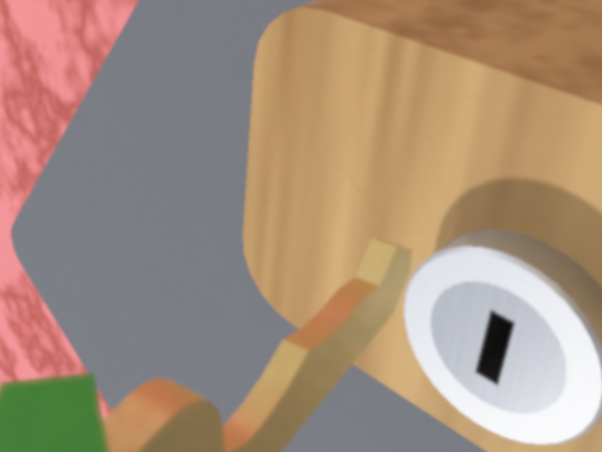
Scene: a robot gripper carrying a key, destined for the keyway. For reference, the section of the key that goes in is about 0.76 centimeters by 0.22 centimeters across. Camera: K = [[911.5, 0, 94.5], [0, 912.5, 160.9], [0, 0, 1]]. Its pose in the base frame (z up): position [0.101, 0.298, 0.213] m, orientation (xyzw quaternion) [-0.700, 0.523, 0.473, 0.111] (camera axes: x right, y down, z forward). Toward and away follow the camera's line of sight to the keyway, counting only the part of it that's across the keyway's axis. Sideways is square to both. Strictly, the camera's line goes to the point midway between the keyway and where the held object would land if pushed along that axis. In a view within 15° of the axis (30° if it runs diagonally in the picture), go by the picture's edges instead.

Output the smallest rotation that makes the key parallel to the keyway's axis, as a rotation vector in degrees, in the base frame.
[-10, 5, 0]

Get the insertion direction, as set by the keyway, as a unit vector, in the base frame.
[0.00, 0.00, -1.00]

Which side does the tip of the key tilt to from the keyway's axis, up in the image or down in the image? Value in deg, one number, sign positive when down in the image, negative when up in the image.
-11

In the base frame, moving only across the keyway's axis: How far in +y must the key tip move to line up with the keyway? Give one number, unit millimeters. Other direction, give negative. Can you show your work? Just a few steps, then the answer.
Move down in the image ≈ 11.1 mm, along [-0.45, -0.89, 0.00]
Move away from the camera ≈ 7.7 mm, along [-0.89, 0.45, 0.00]
y: 11.1 × -0.89 + 7.7 × 0.45 = -6.4 mm
So: -6.4

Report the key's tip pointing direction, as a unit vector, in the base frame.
[0.09, 0.17, -0.98]

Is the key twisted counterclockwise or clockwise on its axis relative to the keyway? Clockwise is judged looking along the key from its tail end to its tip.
Counterclockwise

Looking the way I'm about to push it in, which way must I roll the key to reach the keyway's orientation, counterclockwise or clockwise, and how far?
Clockwise, 3°.

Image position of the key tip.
(399, 255)

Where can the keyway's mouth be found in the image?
(494, 348)

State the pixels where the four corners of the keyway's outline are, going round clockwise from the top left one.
(491, 309), (515, 322), (498, 385), (475, 372)

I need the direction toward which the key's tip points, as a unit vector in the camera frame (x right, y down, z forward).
[0.66, -0.48, 0.58]

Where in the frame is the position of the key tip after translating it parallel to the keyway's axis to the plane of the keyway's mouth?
(462, 214)

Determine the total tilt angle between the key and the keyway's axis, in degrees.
11
